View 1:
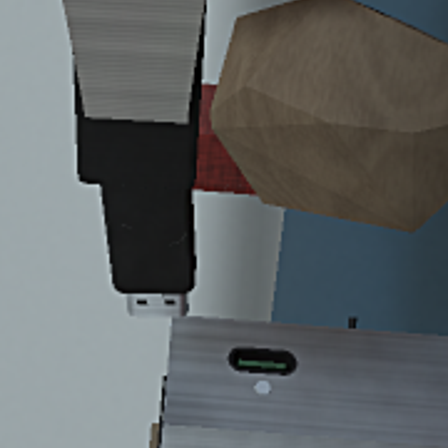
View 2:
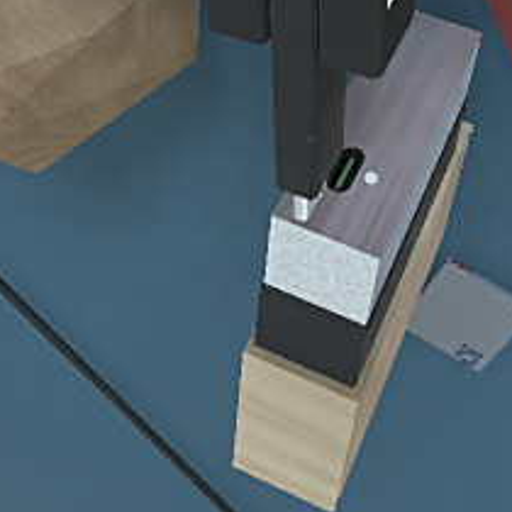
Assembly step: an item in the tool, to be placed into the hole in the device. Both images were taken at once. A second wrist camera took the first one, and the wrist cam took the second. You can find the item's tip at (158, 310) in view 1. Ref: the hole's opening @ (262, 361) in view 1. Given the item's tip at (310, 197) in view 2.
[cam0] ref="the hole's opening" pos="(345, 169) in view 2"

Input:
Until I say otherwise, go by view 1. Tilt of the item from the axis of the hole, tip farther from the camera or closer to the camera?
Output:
Closer

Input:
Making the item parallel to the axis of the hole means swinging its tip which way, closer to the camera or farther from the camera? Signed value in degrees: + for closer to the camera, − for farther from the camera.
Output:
-3

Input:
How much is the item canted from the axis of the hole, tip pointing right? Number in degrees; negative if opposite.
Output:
6

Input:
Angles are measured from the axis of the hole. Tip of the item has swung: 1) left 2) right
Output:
2

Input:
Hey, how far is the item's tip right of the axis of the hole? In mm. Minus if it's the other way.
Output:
-15.2

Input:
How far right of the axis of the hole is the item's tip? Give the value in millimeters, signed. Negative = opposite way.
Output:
-15.2

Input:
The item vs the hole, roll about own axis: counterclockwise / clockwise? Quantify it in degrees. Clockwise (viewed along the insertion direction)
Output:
0 deg
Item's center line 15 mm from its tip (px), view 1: (151, 234)
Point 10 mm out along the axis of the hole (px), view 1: (270, 319)
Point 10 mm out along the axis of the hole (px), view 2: (353, 124)
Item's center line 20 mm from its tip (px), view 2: (310, 102)
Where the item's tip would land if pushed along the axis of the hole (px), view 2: (304, 240)
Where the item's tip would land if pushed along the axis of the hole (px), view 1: (155, 350)

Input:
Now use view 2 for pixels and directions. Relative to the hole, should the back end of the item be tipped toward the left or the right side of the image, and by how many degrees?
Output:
Toward the right side, 5 degrees

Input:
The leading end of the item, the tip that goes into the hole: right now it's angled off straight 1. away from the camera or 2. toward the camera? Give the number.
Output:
1

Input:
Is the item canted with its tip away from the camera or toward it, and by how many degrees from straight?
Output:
Tip away from the camera, 5°
